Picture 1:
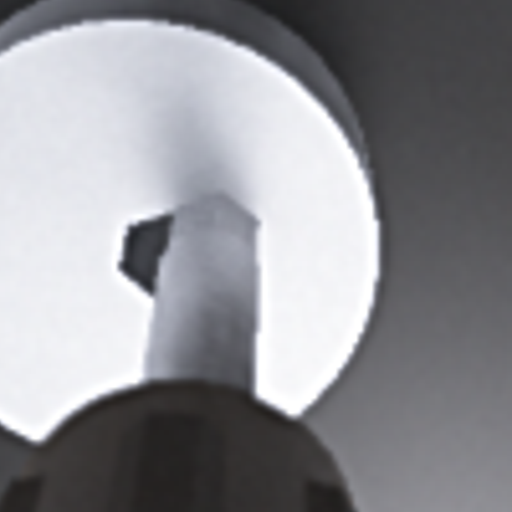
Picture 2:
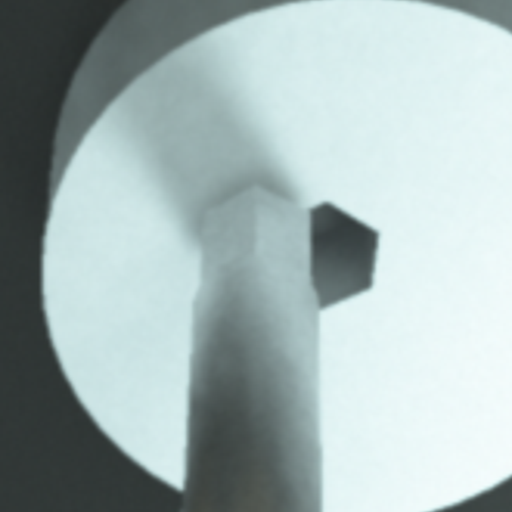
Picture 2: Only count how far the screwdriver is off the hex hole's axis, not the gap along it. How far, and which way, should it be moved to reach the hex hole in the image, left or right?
5 mm right
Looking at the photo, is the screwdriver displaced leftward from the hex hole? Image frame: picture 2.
Yes
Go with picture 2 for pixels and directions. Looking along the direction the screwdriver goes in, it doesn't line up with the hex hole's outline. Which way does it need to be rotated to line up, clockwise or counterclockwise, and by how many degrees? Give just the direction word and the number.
clockwise 5
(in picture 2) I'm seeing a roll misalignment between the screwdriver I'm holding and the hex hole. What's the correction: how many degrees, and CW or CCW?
5° CW
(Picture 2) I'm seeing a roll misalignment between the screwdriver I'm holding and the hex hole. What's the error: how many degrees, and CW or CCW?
5° CCW
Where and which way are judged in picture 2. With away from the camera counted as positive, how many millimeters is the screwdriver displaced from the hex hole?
-2 mm
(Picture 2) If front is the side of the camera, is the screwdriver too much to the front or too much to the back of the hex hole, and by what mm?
Too much to the front, 2 mm.
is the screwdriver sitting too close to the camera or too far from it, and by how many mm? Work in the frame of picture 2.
too close to the camera, 2 mm
